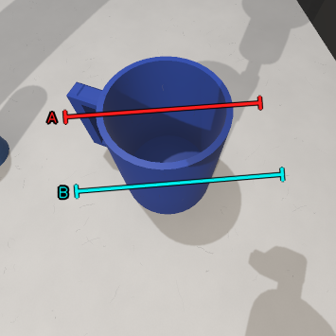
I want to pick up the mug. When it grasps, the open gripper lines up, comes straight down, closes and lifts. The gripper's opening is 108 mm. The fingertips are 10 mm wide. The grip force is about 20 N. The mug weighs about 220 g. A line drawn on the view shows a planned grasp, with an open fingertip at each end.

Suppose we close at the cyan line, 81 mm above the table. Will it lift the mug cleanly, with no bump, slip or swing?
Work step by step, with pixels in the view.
Open fingertips: [76, 191] and [282, 174]
Way in: clear.
The fingers overlap it by 17 mm from their tips.
They meet a corner or a slope.
That's too steep for friction to hold.
Answer: No.
